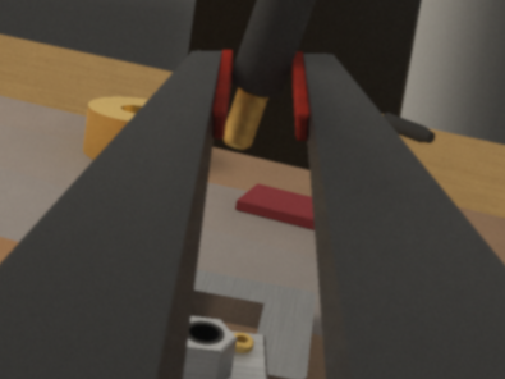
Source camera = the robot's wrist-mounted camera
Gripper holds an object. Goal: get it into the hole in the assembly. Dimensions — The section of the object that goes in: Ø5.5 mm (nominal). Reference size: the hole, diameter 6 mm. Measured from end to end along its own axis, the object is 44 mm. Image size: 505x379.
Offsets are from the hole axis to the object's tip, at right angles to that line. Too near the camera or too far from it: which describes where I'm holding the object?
Too near the camera.
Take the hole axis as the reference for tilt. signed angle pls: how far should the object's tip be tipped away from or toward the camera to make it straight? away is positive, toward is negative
+5°
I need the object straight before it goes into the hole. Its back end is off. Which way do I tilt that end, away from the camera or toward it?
Toward the camera.
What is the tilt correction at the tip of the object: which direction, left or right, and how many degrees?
Right, 10°
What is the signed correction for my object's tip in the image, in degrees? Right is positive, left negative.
10°
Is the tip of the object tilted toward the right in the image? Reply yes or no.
no
